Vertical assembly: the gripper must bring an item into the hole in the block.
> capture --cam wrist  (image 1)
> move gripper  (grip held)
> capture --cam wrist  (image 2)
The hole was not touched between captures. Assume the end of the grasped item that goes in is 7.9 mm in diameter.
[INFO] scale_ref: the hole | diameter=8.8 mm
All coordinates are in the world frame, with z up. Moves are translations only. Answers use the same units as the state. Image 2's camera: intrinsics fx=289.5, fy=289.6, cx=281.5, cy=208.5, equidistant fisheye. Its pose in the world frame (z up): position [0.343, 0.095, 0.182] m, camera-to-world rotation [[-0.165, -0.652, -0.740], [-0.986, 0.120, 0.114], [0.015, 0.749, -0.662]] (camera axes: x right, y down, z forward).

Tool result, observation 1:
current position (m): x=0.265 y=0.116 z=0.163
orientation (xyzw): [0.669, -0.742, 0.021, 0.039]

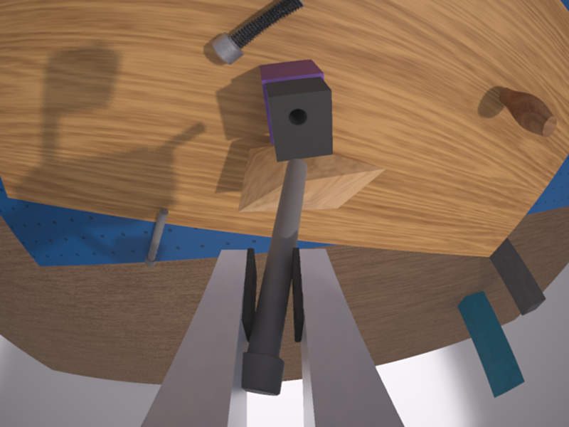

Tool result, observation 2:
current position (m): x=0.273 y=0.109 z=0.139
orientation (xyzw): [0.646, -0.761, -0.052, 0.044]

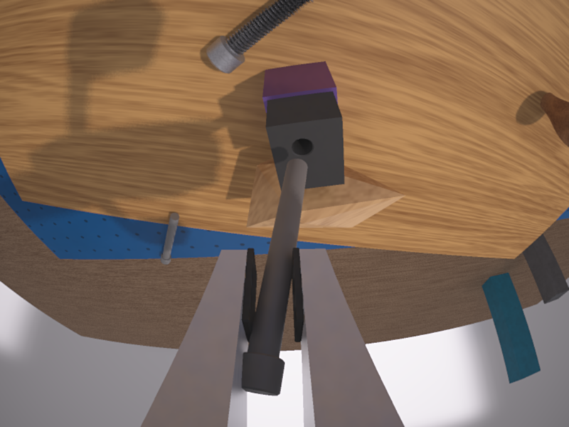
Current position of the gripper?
x=0.273 y=0.109 z=0.139
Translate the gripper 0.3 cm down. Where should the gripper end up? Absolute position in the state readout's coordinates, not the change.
x=0.273 y=0.109 z=0.136
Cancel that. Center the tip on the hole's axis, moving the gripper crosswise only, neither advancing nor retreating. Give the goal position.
x=0.272 y=0.106 z=0.139
